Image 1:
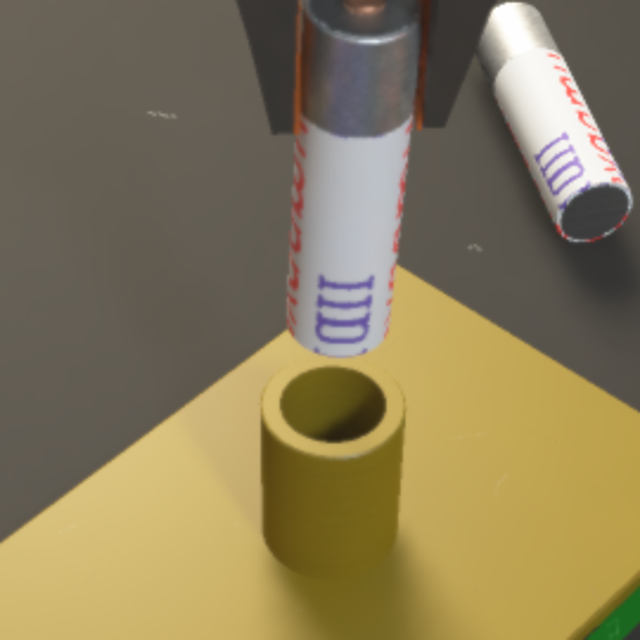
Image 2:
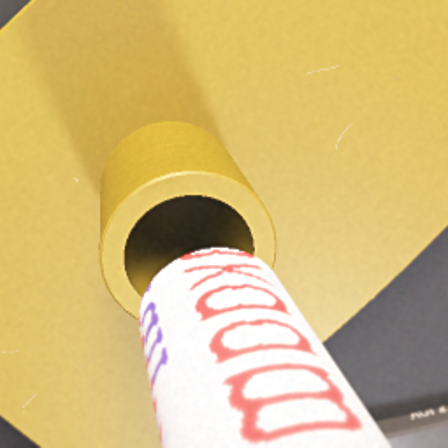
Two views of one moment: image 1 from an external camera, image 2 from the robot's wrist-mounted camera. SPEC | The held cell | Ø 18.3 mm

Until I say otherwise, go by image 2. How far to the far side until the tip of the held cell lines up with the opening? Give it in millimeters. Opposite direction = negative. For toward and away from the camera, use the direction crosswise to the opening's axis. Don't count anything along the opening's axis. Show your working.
Image 2: tip at (211, 313), opening at (189, 256)
Image 1: tip at (337, 323), opening at (333, 404)
Let g be the gap along the axis, d the offset away from image 2's camera, and s the offset to the right in image 2
s ≈ 0.6 mm
In image 2 it looks 7.9 mm out along the axis: 0.41 g + 0.91 d - 0.01 s = 7.9
In image 1 it looks 14.3 mm out along the axis: 0.7 g - 0.66 d + 0.27 s = 14.3
Solving: g = 19.9 mm, d = -0.3 mm
=> 0.3
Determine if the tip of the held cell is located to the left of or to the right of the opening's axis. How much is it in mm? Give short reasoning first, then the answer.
Tip at (211, 313), opening at (189, 256)
Gap along the axis ≈ 19.8 mm
Pushed straight in, it lands at (192, 252)
Its miss has a component of 4.0 px right
Scale that way ≈ 6.68 px/mm
Offset = 4.0 / 6.68 = 0.6 mm
=> right, 0.6 mm
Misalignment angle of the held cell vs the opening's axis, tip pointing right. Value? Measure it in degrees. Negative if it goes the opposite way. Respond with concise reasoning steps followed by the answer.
Tip at (211, 313)
20 mm back along its center line: (248, 402)
If it were straight, that would be at (240, 403)
The difference has a component of 7.9 px right
At about 10.23 px/mm, that's 7.9 / 10.23 = 0.8 mm
Its rear end leans asin(0.8 / 20) = 2° that way, so its tip points left
=> -2
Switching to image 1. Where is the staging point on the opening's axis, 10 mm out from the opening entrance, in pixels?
(334, 365)
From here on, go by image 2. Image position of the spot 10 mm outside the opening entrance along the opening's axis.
(198, 284)
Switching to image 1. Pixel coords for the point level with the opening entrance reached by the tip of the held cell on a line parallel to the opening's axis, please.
(335, 401)
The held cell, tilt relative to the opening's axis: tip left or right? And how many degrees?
left, 2 degrees
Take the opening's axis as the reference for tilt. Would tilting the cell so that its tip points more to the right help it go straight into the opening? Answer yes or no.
yes
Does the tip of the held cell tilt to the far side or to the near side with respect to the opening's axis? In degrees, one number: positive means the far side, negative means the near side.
0
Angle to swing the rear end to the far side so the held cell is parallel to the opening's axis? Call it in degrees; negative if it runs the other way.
0
